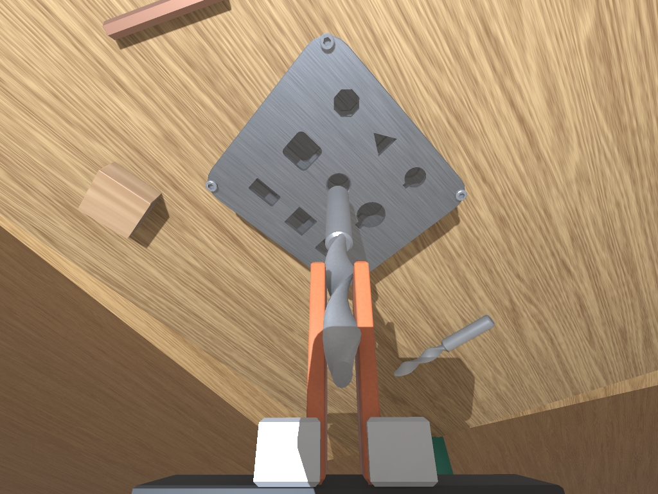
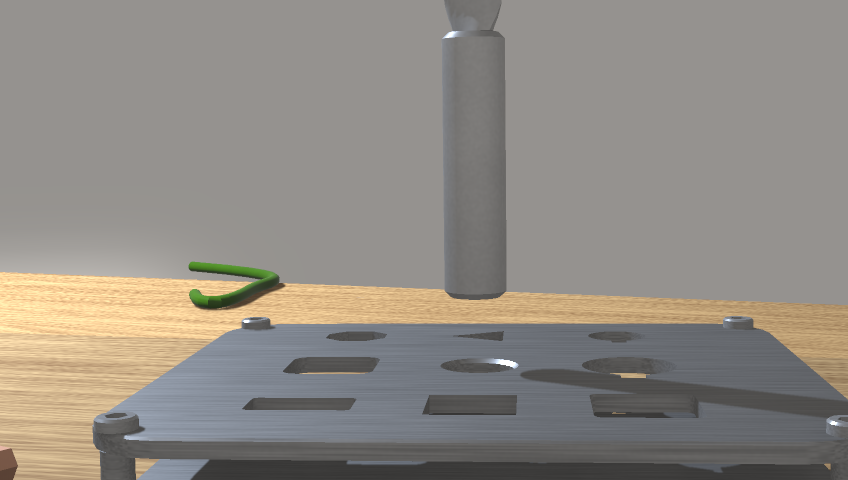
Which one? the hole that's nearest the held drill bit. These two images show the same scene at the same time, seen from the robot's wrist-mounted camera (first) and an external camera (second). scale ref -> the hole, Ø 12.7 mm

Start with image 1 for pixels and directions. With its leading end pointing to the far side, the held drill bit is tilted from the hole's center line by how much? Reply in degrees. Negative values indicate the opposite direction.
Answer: 0
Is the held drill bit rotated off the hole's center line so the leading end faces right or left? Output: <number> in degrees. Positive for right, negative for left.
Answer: 0
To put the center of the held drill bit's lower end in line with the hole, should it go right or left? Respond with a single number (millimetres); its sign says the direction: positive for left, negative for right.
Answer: -0.7
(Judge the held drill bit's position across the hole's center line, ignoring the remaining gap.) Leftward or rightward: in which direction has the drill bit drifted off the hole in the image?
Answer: Leftward
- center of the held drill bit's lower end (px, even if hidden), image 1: (337, 194)
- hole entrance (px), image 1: (338, 185)
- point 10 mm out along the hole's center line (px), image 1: (339, 192)
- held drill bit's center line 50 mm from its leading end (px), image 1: (339, 249)
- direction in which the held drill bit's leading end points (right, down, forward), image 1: [0.01, -0.56, 0.83]
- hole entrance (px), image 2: (479, 365)
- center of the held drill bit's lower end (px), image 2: (475, 296)
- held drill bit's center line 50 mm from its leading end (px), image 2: (473, 16)
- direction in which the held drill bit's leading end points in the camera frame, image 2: [0.01, 1.00, 0.09]
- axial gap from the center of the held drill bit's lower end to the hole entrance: 12.7 mm
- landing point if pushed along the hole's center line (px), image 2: (476, 365)
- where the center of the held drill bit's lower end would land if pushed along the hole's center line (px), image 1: (337, 185)
